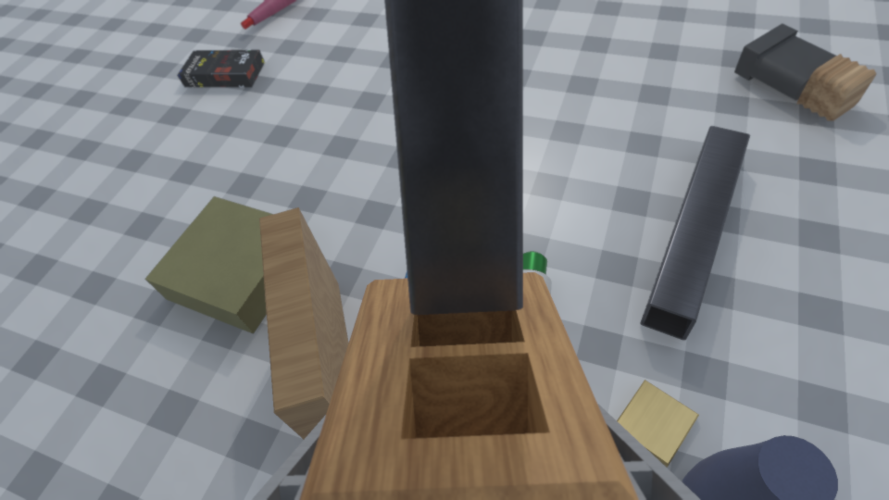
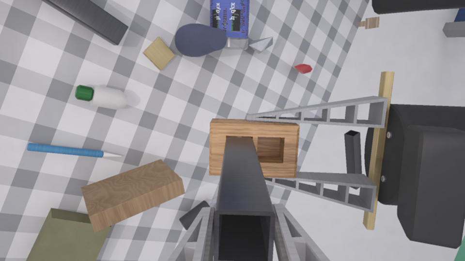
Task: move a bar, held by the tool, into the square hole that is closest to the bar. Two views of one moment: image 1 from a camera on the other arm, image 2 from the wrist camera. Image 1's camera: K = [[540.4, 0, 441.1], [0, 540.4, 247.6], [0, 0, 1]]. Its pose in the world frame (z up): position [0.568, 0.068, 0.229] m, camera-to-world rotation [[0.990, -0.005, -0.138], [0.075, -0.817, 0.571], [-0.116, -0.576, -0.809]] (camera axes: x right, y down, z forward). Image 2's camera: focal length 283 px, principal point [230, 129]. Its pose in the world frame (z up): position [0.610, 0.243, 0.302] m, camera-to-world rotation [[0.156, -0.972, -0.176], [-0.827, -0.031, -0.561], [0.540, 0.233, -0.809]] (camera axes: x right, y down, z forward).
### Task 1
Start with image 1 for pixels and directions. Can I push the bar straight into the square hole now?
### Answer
Yes. It's lined up and straight, so slide it straight in.

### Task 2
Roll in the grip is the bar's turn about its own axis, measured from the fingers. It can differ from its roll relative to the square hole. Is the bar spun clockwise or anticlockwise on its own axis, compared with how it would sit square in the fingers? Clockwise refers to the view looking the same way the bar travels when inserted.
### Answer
Clockwise
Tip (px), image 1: [464, 288]
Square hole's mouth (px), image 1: [465, 317]
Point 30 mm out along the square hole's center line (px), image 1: [458, 165]
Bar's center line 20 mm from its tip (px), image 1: [460, 186]
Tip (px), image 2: [239, 151]
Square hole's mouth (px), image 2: [238, 149]
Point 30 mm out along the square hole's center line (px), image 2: [239, 160]
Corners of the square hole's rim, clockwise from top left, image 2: [225, 135], [252, 136], [251, 162], [225, 161]
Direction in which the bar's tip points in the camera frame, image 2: [0.01, -0.18, 0.98]
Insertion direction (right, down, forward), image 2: [0.01, -0.18, 0.98]
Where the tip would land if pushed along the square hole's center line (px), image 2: [238, 148]
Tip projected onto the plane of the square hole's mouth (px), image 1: [466, 317]

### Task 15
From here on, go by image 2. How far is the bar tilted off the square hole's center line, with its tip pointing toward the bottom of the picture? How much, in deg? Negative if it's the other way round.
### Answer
0
